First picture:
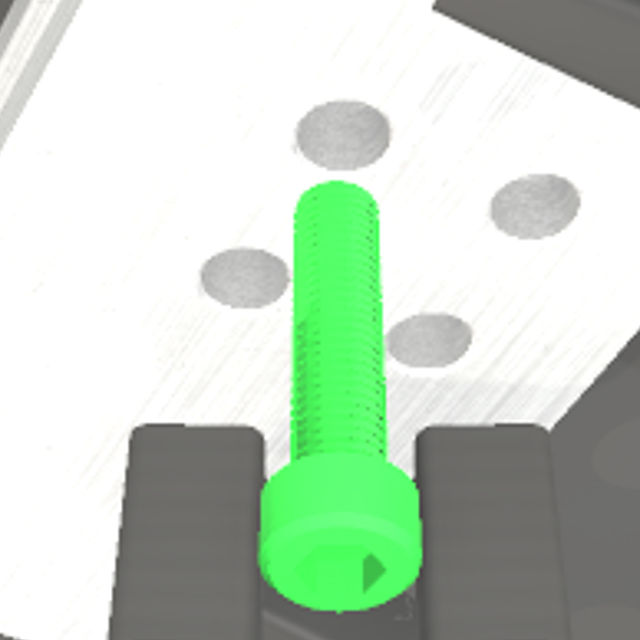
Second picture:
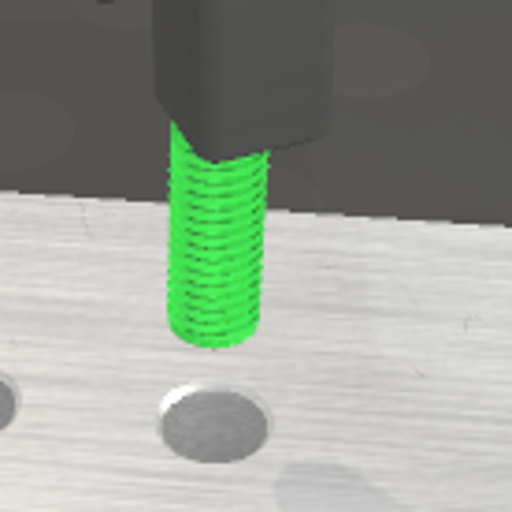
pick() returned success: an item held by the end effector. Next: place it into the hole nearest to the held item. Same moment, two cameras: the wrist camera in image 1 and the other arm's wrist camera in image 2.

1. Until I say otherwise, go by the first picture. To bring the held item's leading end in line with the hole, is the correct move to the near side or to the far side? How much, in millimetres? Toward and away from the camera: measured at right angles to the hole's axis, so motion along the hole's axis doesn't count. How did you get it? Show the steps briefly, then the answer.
The first picture: tip at x=336, y=210, hole at x=344, y=140
The second picture: tip at x=213, y=320, hole at x=214, y=421
Let g be the gap along the axis, d the offset away from the first picture's camera, and s the offset to the right in the first picture
s ≈ -0.8 mm
In the first picture it looks 5.0 mm out along the axis: 0.64 g + 0.77 d = 5.0
In the second picture it looks 6.3 mm out along the axis: 0.73 g - 0.29 d - 0.63 s = 6.3
Solving: g = 7.9 mm, d = -0.1 mm
Final answer: Far side, 0.1 mm

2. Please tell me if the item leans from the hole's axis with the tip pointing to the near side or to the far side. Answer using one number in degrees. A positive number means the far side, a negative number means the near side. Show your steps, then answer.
If it were straight, the item would be seen about 42° from end-on
It's seen about 41° from end-on
Its rear end leans 42 - 41 = 1° to the near side, so its tip points to the far side
Final answer: 1

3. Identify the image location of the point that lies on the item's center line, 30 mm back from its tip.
x=340, y=537

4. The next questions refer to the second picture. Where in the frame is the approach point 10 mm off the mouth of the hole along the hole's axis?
x=215, y=304

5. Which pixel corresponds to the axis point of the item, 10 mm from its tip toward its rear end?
x=217, y=192

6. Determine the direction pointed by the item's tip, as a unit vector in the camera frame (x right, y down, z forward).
[0.00, 0.78, 0.63]

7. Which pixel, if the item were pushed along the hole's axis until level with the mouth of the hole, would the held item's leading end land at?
x=212, y=412

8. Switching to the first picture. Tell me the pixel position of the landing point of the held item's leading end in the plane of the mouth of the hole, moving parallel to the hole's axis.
x=333, y=139
